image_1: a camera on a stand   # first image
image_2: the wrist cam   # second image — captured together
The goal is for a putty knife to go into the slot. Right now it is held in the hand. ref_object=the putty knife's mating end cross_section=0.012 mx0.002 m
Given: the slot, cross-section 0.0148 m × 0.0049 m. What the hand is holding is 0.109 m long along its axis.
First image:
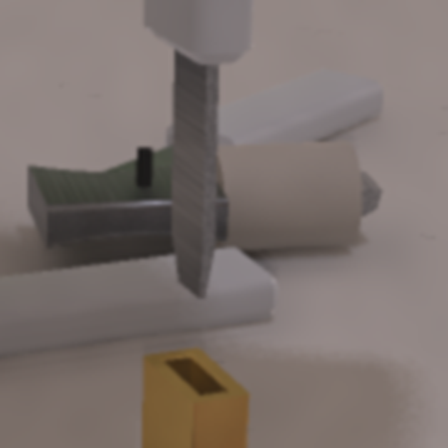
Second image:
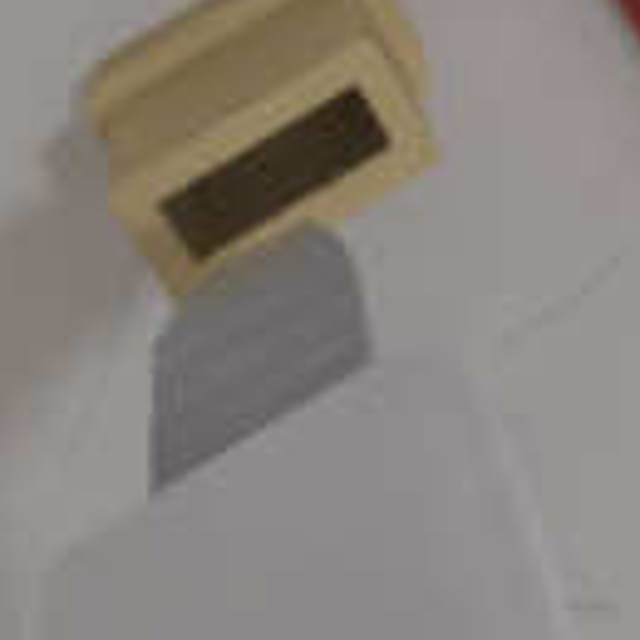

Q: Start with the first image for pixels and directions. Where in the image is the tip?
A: (191, 289)
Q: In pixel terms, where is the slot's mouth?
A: (195, 374)
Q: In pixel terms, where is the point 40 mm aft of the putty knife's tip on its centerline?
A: (196, 29)
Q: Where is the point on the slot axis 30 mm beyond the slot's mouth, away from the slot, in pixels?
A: (202, 190)
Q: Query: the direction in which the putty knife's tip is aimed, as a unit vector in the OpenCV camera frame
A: [-0.02, 0.87, 0.50]
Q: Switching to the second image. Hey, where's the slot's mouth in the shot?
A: (276, 175)
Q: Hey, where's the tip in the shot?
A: (251, 258)
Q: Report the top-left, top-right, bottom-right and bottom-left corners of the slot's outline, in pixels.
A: (158, 204), (356, 86), (392, 147), (196, 266)
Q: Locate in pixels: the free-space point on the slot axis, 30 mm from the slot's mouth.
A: (303, 331)
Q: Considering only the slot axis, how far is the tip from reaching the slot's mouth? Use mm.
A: 13 mm
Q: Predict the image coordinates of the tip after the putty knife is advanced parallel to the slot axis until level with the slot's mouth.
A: (243, 196)
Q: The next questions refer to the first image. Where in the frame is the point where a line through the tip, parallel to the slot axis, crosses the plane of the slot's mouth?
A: (189, 368)
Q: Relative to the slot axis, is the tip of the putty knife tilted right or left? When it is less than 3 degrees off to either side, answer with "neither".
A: neither
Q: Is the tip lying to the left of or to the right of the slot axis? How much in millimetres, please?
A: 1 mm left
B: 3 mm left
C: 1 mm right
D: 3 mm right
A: A
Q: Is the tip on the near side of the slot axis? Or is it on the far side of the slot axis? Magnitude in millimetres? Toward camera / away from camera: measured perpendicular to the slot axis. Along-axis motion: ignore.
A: Far side, 2 mm
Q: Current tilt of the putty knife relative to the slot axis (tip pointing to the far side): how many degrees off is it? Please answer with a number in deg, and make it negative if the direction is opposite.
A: -1
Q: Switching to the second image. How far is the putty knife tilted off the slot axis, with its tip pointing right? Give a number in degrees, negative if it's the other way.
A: 1
